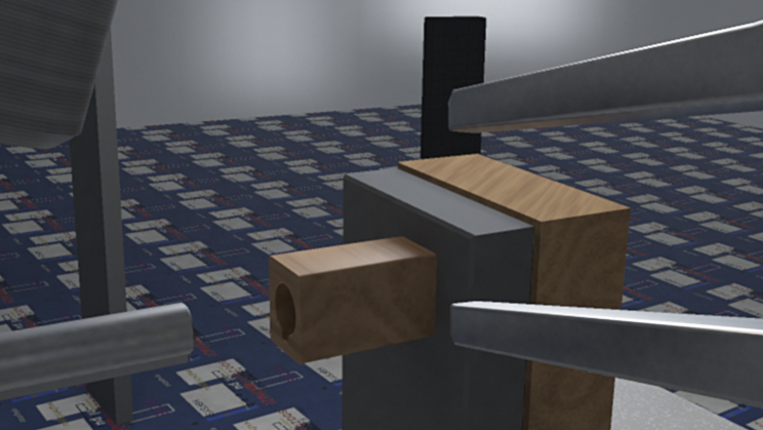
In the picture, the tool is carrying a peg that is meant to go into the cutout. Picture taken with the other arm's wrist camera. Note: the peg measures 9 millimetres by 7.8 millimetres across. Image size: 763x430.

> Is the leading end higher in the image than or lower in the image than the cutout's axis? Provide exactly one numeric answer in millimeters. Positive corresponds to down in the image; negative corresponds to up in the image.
0.1

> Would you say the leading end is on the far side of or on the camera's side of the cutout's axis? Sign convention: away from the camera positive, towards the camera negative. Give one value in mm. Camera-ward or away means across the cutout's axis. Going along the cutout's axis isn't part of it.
0.1

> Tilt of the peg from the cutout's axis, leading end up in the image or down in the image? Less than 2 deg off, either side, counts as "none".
none

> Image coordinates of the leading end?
[186, 328]

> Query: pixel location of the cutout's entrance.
[284, 309]

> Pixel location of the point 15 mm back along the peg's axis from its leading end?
[82, 347]

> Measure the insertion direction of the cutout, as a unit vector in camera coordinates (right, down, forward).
[0.82, -0.12, 0.56]

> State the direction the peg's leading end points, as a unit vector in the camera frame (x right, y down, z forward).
[0.82, -0.12, 0.56]

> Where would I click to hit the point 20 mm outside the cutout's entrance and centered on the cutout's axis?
[157, 332]

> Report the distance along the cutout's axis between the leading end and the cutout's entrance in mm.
15.7 mm

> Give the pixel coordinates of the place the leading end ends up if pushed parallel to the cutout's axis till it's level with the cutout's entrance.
[284, 310]
